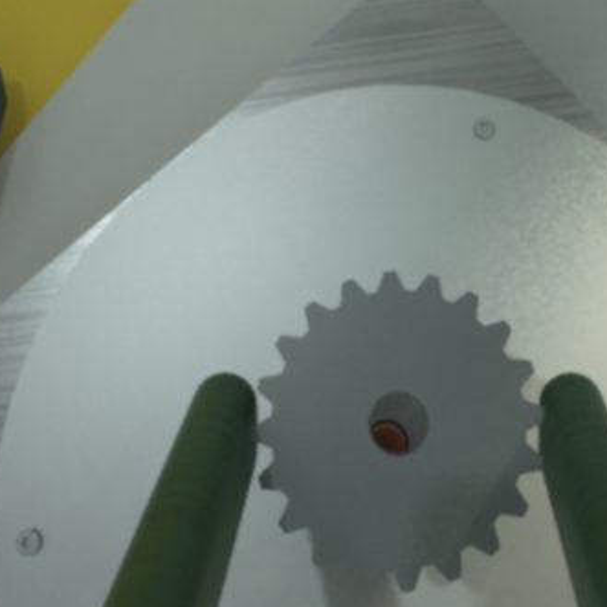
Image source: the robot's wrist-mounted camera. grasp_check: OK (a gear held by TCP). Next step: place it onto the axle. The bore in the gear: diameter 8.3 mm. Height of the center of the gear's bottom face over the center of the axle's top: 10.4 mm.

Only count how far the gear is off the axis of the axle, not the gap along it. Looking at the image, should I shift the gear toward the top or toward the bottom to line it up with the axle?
Shift it toward the bottom of the image.
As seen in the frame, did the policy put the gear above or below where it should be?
Above
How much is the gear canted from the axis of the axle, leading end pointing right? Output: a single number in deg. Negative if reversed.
0.0
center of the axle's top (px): (384, 452)
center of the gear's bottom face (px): (398, 422)
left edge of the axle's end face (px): (368, 452)
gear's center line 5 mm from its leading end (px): (398, 423)
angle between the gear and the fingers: 22.8 deg
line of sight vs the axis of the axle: 2.2 deg
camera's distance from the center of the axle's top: 19.3 cm
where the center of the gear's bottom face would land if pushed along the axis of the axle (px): (398, 421)
